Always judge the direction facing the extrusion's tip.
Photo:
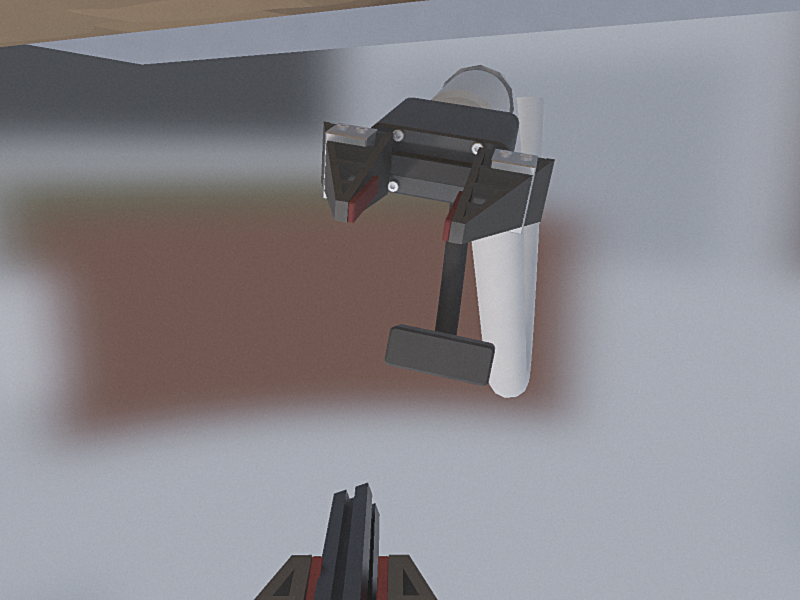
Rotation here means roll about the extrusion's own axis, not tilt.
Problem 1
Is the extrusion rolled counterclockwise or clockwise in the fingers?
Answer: clockwise
